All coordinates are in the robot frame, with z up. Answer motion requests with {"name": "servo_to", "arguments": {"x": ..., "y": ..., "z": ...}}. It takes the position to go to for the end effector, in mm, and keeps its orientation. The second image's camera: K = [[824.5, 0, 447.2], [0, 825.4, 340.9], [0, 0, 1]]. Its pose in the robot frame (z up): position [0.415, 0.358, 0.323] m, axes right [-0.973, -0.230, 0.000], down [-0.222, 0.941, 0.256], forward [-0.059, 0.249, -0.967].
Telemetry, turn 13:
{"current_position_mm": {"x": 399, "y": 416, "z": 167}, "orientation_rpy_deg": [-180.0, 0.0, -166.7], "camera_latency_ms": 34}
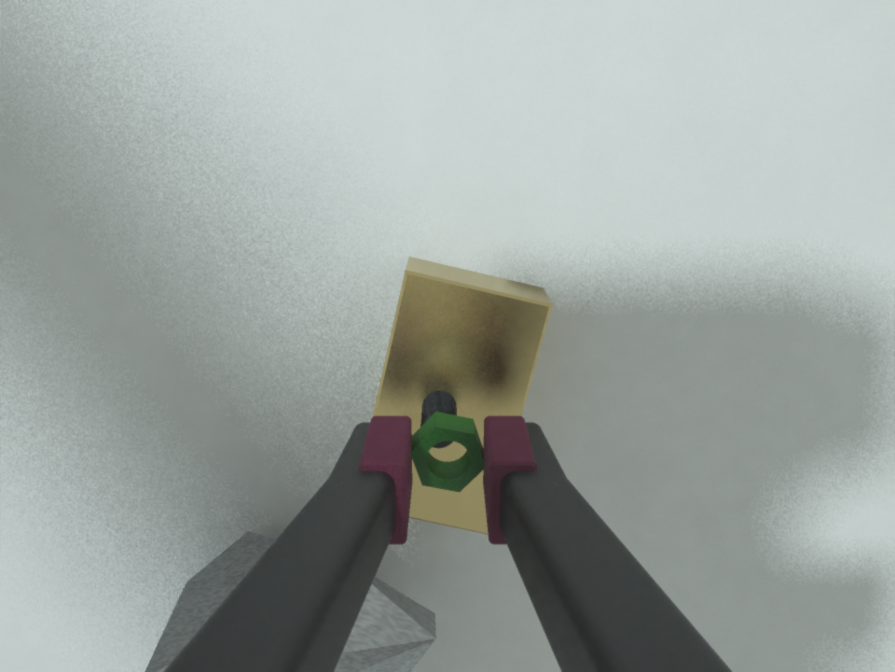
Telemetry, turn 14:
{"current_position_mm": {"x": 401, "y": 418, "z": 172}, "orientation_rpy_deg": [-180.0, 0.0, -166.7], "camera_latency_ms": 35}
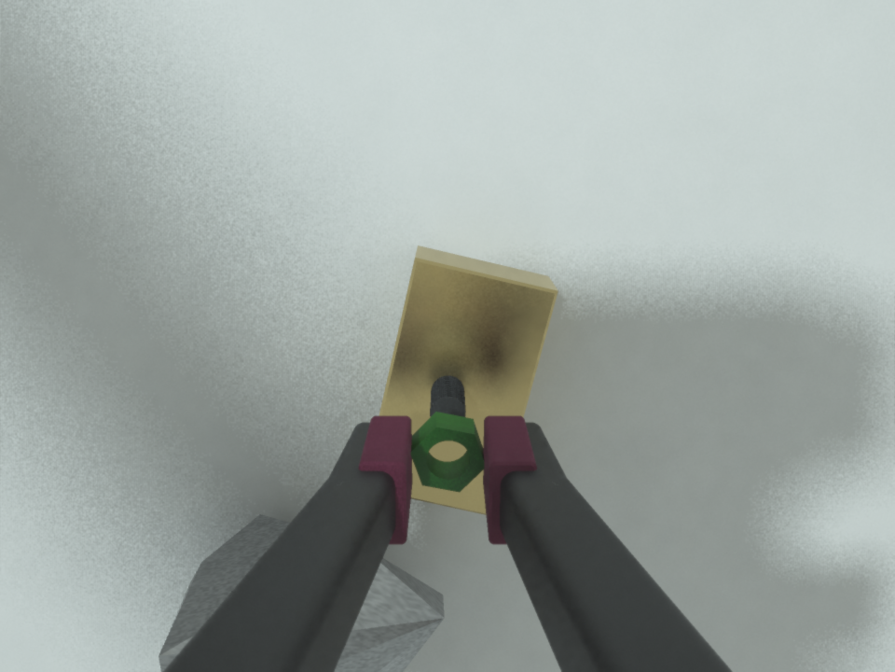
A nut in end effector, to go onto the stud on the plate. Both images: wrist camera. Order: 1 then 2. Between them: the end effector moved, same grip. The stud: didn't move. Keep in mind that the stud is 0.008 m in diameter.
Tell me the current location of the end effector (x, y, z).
{"x": 401, "y": 418, "z": 172}
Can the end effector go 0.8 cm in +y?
{"name": "servo_to", "arguments": {"x": 401, "y": 426, "z": 172}}
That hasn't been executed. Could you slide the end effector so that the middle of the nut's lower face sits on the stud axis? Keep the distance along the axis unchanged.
{"name": "servo_to", "arguments": {"x": 401, "y": 417, "z": 172}}
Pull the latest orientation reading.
[-180.0, 0.0, -166.7]
